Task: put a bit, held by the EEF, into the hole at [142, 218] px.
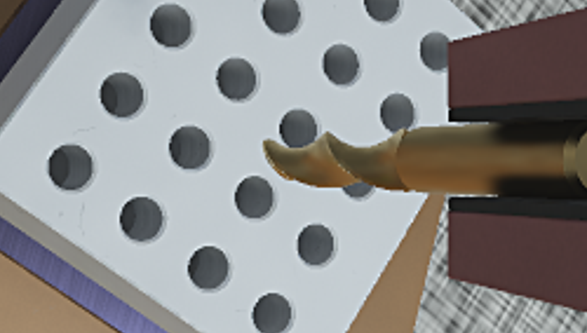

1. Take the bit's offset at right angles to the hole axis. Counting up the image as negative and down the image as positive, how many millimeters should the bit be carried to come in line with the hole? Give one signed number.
+14 mm
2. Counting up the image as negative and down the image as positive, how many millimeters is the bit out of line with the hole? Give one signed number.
-14 mm
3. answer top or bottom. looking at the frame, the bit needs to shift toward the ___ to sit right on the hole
bottom
